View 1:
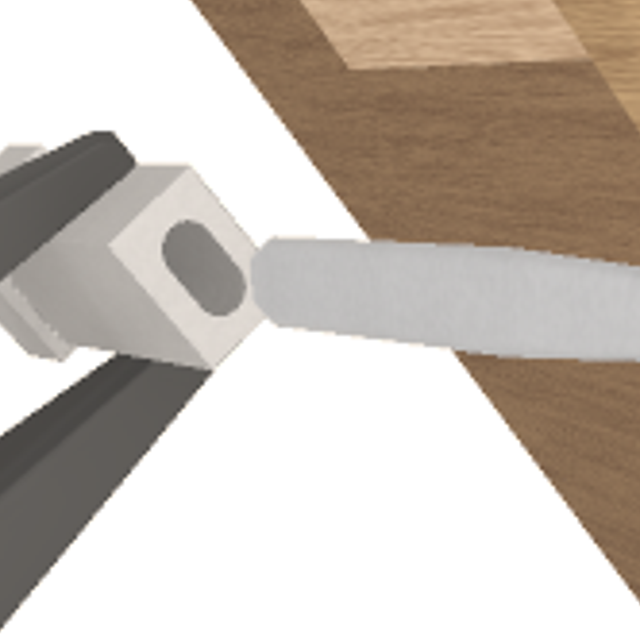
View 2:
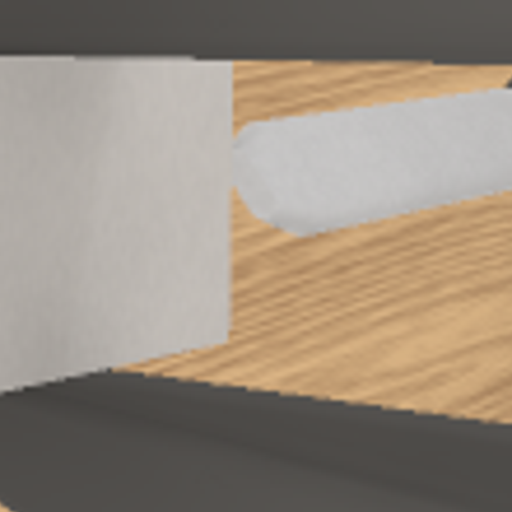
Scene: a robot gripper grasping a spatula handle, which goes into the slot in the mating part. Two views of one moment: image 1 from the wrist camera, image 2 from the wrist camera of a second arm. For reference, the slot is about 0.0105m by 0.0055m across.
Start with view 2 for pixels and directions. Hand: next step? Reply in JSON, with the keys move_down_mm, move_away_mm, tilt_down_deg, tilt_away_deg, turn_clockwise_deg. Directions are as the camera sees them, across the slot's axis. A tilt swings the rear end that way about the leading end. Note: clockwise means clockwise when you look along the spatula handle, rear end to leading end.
{"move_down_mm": -0.1, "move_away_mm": 0.7, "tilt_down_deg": 2, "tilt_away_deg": 2, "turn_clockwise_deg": -37}
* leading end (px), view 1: (260, 279)
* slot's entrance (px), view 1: (204, 268)
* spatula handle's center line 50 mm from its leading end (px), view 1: (565, 307)
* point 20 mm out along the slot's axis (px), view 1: (306, 278)
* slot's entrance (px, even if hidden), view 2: (144, 194)
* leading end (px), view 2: (249, 184)
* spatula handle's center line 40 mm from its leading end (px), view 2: (496, 139)
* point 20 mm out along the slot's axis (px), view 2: (289, 178)
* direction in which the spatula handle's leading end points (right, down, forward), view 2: [-0.62, 0.09, -0.78]
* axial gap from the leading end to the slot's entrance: 12.5 mm
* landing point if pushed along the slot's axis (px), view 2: (156, 194)
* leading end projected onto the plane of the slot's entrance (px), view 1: (199, 273)
